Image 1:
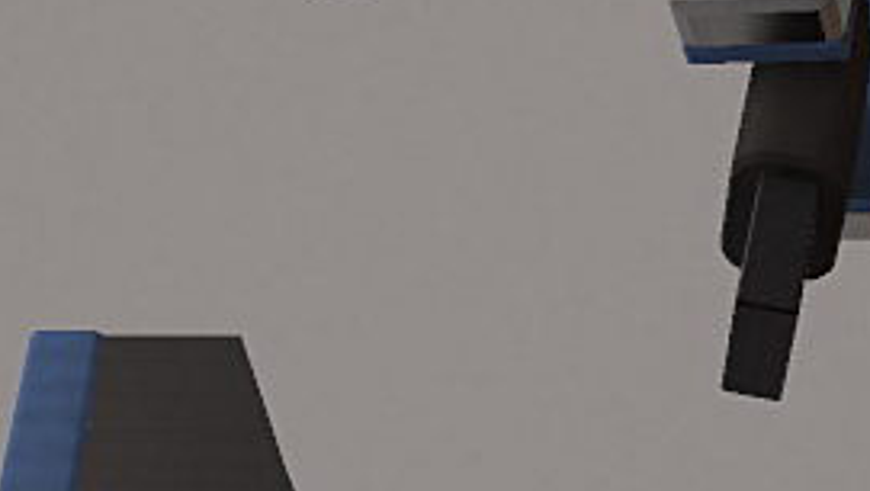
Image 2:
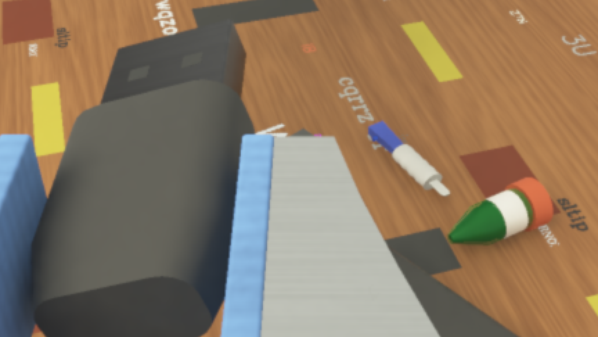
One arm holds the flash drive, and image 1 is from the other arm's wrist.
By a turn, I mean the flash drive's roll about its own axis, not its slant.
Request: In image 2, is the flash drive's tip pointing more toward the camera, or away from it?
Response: Away
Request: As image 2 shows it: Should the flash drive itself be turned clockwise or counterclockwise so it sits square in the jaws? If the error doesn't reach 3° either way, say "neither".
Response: Clockwise
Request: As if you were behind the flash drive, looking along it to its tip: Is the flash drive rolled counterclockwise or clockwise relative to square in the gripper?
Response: Counterclockwise
